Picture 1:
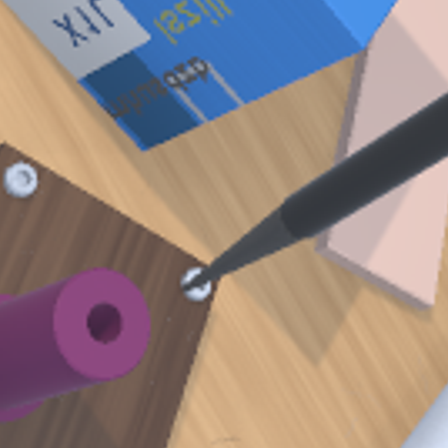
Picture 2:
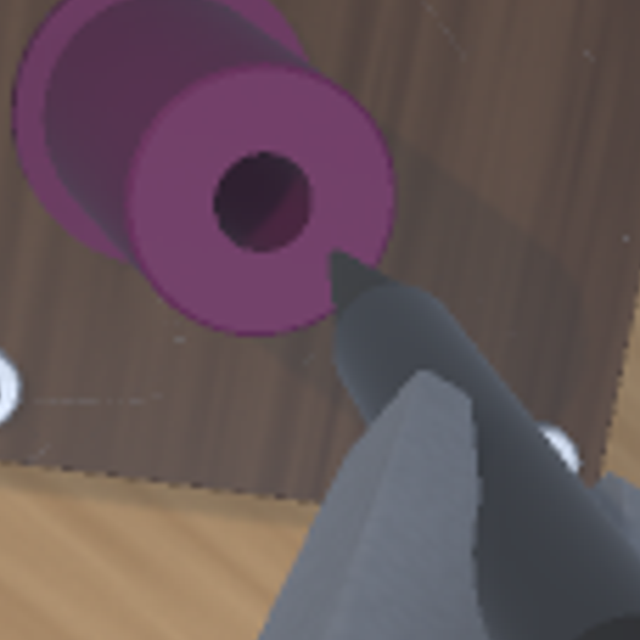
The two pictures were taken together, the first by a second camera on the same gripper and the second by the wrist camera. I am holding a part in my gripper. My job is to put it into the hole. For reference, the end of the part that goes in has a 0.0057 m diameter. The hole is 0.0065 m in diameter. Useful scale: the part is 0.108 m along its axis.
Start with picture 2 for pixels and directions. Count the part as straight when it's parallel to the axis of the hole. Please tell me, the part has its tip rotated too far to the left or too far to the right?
Too far to the right.

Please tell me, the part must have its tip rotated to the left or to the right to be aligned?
To the left.

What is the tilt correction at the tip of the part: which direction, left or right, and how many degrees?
Left, 7.9°

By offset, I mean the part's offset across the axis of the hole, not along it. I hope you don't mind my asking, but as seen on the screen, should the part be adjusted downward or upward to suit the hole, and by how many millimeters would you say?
Downward, 0.9 mm

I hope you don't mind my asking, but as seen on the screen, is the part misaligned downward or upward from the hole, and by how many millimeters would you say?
Upward, 0.9 mm

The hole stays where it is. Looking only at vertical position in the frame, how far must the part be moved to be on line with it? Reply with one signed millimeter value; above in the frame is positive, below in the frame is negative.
-0.9 mm

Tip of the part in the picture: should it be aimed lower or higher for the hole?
higher

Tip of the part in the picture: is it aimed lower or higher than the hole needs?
lower
